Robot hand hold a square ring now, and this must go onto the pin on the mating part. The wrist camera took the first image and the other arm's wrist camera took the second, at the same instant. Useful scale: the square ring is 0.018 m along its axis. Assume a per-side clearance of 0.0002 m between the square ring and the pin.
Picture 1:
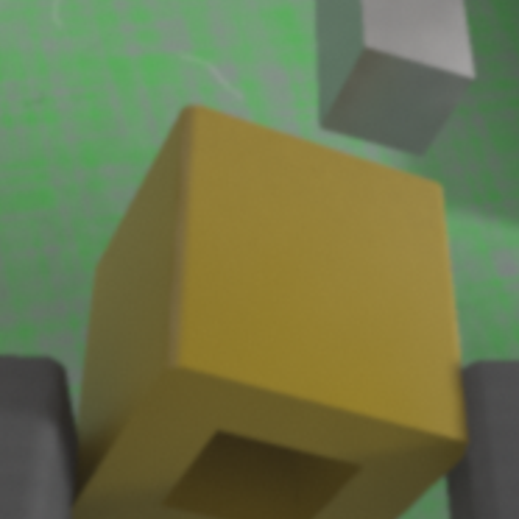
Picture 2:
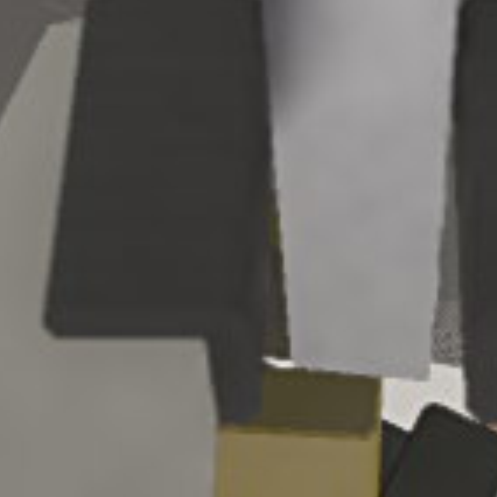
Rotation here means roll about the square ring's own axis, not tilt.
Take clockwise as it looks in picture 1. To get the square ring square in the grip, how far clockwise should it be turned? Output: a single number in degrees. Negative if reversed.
-23.6
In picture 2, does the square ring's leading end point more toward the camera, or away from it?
toward
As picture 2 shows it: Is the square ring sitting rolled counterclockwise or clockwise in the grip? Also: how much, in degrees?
counterclockwise, 23.6°
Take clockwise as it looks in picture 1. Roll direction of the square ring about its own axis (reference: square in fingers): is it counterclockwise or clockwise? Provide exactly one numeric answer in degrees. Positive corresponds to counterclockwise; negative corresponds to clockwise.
-23.6
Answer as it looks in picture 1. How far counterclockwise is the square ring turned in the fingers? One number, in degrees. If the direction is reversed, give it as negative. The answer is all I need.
-23.6
